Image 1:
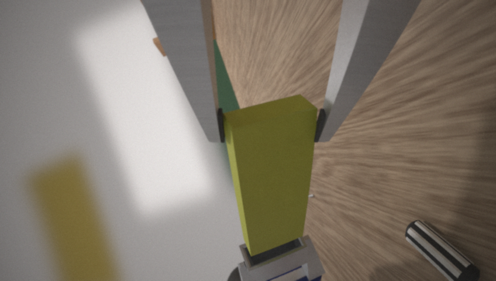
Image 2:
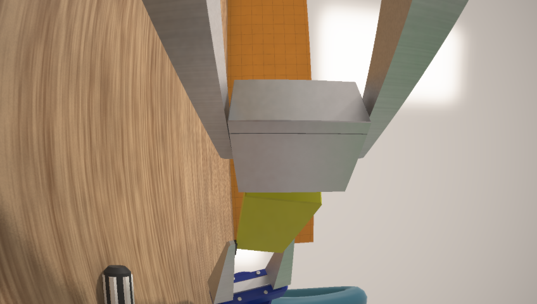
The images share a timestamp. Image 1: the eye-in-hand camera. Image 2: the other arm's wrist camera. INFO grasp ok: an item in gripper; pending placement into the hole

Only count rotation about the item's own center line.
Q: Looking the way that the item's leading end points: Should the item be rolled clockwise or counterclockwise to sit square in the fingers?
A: clockwise
